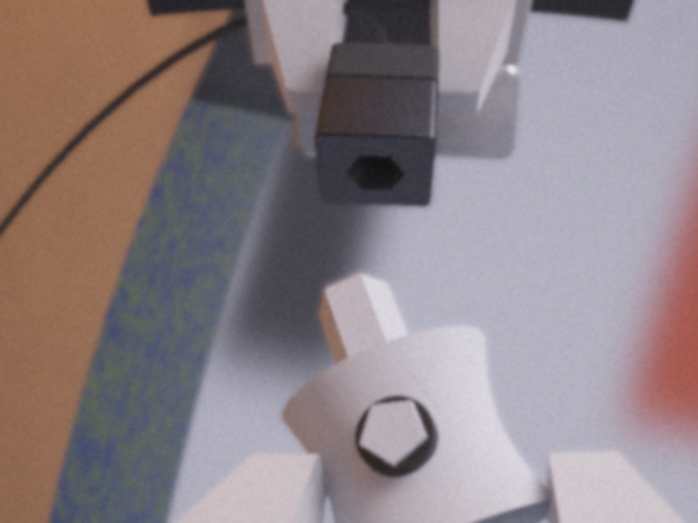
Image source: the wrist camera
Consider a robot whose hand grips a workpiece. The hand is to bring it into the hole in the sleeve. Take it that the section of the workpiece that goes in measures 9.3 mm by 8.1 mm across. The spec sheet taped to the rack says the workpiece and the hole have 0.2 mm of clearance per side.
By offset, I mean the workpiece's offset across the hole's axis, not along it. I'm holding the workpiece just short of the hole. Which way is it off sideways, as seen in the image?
Left.
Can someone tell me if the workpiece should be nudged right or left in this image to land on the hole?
It should be nudged right.
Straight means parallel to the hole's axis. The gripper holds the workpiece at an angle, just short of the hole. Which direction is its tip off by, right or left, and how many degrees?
Left, 21 degrees
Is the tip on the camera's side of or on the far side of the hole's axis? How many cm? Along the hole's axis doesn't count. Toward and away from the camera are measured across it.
camera's side, 1.27 cm
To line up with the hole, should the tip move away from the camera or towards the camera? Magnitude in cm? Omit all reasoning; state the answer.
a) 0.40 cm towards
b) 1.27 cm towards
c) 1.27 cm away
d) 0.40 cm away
c
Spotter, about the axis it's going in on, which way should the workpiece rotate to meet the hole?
Clockwise
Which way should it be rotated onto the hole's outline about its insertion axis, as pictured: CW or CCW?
CW
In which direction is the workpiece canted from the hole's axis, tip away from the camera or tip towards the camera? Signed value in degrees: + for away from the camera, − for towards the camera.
6
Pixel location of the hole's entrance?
(375, 173)
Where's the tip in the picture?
(351, 296)
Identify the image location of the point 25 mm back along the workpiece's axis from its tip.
(419, 476)
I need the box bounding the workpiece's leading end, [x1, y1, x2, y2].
[320, 274, 383, 317]
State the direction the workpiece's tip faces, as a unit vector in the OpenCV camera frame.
[-0.36, -0.84, 0.40]
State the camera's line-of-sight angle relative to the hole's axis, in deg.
49°
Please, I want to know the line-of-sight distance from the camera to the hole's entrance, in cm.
11.8 cm
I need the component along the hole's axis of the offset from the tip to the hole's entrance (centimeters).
3.14 cm
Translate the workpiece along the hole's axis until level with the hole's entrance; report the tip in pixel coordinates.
(370, 117)
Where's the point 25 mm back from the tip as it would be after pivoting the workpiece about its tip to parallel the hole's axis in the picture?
(337, 493)
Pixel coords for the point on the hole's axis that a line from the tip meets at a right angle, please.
(360, 344)
